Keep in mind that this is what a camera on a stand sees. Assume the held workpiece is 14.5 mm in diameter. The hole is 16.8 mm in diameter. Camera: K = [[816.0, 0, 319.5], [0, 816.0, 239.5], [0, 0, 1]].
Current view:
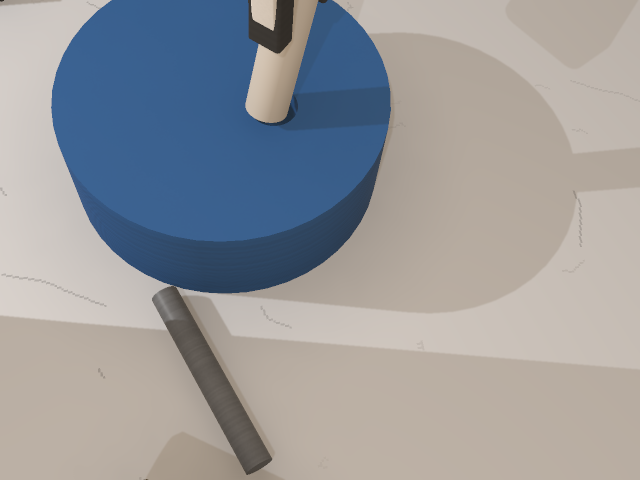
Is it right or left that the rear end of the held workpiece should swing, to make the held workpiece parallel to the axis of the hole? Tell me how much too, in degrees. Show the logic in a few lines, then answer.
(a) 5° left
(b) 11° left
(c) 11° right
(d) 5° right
Tip at (266,108)
20 mm back along its center line: (278,60)
If it were straight, that would be at (266,70)
The difference has a component of 11.5 px right
At about 3.14 px/mm, that's 11.5 / 3.14 = 3.7 mm
Its rear end leans asin(3.7 / 20) = 11° that way, so its tip points left
Answer: b
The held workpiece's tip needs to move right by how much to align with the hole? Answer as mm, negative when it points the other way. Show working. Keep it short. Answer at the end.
Tip at (266,108), hole at (273,105)
Gap along the axis ≈ 2.4 mm
Pushed straight in, it lands at (266,112)
Its miss has a component of 7.0 px left
Scale that way ≈ 2.93 px/mm
Offset = 7.0 / 2.93 = 2.4 mm
Answer: 2.4
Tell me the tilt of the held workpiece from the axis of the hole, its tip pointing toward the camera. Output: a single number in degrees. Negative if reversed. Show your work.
Tip at (266,108)
20 mm back along its center line: (278,60)
If it were straight, that would be at (266,70)
The difference has a component of 12.5 px away from the camera
At about 2.49 px/mm, that's 12.5 / 2.49 = 5.0 mm
Its rear end leans asin(5.0 / 20) = 14° that way, so its tip points toward the camera
Answer: 14
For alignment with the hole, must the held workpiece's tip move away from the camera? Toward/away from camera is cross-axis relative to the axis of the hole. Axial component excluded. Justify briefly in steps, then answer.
Tip at (266,108), hole at (273,105)
Gap along the axis ≈ 2.4 mm
Pushed straight in, it lands at (266,112)
Its miss has a component of 7.2 px toward the camera
Scale that way ≈ 2.39 px/mm
Offset = 7.2 / 2.39 = 3.0 mm
Answer: Yes
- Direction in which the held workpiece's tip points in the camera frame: [-0.24, 0.65, 0.72]
